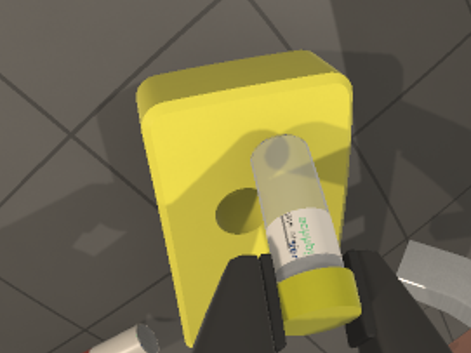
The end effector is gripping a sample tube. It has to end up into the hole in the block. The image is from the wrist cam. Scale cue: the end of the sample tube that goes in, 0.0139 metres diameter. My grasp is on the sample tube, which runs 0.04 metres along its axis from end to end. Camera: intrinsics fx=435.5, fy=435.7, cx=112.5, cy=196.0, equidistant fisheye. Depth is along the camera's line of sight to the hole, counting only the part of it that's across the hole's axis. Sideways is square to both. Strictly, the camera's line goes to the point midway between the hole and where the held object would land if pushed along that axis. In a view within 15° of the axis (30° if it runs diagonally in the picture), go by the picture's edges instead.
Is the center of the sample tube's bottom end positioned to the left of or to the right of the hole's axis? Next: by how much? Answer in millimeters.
right, 15 mm
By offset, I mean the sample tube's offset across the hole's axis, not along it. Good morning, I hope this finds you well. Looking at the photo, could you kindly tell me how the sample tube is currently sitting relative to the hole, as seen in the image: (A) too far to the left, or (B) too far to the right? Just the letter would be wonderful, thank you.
B
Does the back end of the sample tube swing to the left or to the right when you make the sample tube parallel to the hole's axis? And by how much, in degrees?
right, 12 degrees
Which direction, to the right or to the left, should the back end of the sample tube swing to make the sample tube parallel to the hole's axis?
right
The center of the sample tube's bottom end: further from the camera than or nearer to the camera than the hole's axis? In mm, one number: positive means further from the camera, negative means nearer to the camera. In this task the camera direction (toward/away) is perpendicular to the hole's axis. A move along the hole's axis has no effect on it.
-14
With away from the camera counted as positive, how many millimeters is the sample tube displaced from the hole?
-14 mm
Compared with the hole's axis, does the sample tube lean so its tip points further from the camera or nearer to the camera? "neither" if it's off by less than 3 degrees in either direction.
nearer
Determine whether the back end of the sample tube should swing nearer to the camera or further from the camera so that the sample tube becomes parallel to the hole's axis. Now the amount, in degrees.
nearer, 18 degrees
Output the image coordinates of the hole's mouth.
(243,212)
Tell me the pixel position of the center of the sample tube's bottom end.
(278,152)
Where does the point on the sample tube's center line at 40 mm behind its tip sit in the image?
(319,321)
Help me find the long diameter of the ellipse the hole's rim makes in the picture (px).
57 px
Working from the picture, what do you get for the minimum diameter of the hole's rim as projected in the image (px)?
44 px
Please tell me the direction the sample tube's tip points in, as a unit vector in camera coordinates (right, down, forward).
[0.00, -0.83, 0.56]
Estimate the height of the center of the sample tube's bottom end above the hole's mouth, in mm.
4 mm
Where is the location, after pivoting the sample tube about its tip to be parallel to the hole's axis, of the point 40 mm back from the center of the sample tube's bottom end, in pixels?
(354,275)
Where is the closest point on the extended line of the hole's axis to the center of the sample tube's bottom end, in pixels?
(246,220)
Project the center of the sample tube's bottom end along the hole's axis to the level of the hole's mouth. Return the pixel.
(273,145)
